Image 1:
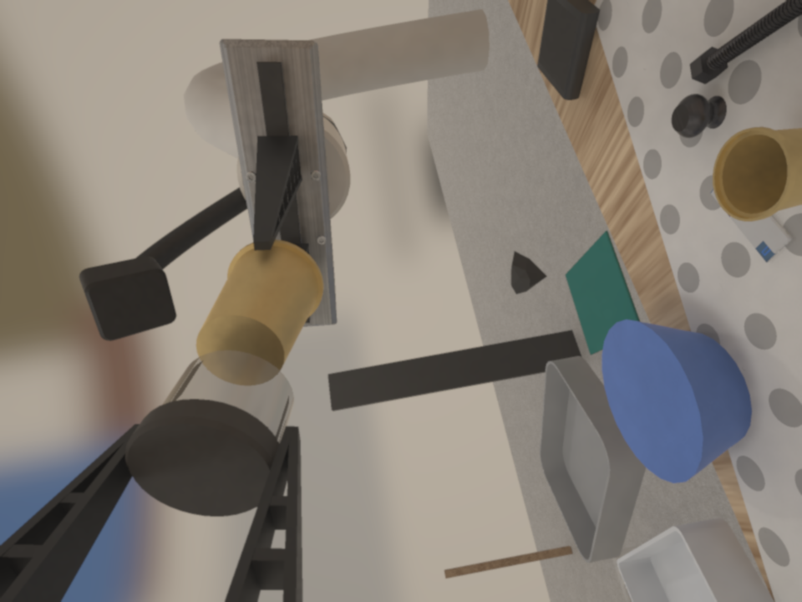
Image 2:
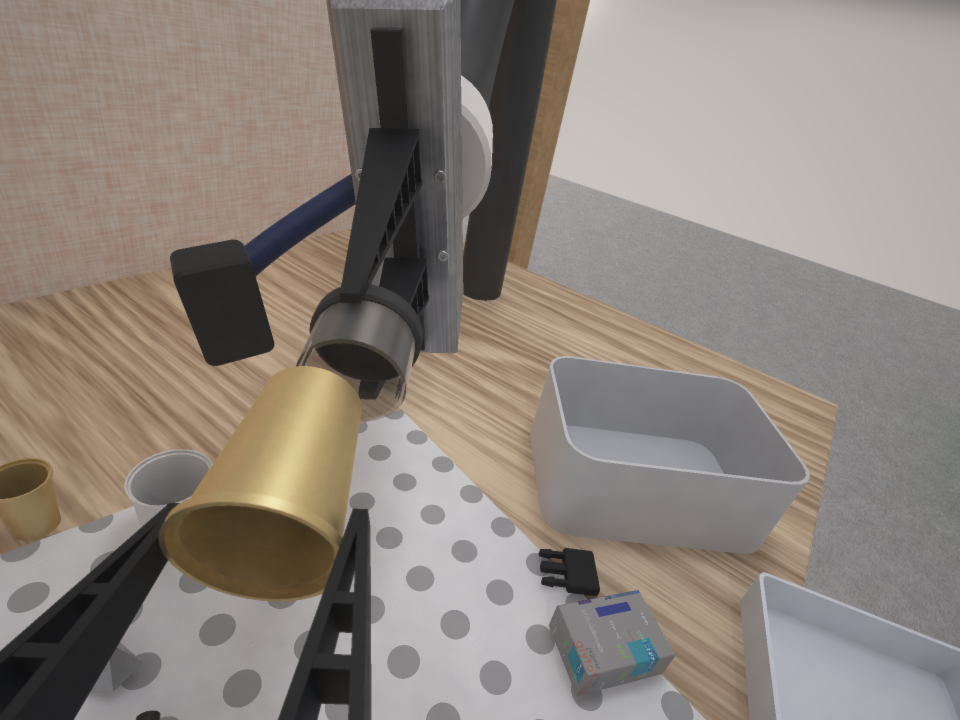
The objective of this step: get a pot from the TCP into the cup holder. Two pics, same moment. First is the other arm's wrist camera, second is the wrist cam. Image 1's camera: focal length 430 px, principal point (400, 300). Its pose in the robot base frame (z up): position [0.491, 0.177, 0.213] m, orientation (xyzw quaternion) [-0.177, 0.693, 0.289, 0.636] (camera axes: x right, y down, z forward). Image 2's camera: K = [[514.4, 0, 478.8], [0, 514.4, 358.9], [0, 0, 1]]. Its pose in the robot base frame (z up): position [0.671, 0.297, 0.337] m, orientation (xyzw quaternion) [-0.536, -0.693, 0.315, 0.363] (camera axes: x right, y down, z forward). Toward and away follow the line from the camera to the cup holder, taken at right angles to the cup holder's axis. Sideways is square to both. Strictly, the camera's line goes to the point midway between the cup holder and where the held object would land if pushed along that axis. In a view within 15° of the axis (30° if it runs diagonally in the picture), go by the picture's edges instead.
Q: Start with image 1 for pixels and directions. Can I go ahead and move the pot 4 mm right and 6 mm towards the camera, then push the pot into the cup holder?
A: Not yet. That move goes the wrong way. Move the pot 4 mm right and 6 mm away from the camera. Then slide it straight in.
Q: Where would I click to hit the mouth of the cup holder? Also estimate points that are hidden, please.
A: (238, 394)
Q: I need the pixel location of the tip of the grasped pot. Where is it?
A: (240, 352)
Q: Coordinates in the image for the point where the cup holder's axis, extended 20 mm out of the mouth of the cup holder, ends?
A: (260, 347)
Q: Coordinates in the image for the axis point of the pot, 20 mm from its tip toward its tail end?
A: (260, 313)
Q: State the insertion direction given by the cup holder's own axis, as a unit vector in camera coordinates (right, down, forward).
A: [-0.01, 0.51, -0.86]
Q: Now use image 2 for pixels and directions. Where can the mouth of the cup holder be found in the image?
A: (351, 383)
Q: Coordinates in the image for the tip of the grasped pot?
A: (313, 403)
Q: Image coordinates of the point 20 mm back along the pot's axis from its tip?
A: (288, 467)
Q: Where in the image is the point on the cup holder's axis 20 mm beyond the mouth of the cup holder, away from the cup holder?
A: (331, 442)
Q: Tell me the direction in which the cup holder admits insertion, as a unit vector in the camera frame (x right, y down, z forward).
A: [0.03, -0.63, 0.77]
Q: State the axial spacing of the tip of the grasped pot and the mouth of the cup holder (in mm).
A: 9
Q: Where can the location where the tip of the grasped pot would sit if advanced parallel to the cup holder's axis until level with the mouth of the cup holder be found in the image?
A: (323, 379)
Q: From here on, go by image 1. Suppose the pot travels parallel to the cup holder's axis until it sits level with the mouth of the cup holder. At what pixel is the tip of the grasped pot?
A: (229, 373)
